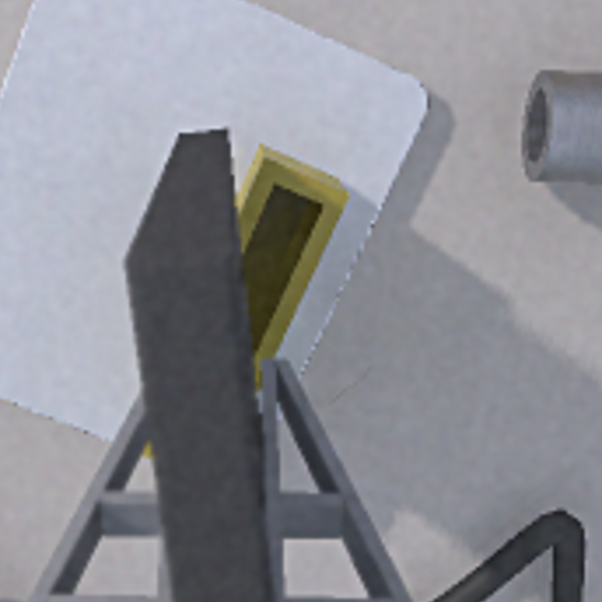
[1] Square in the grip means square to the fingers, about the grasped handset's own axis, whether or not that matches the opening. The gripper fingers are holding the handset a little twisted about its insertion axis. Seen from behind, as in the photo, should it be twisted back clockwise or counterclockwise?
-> Clockwise
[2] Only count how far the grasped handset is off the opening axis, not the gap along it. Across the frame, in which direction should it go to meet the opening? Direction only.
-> right
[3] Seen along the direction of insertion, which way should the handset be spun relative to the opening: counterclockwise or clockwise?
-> It should be spun clockwise.
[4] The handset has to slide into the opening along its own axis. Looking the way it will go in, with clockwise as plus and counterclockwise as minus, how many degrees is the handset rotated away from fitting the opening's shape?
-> -30°
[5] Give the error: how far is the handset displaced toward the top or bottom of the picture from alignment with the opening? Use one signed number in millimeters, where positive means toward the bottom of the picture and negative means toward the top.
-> -9 mm
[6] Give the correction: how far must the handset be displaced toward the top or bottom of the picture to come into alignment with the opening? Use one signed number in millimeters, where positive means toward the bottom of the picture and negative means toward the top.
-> +9 mm
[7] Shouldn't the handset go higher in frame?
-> No
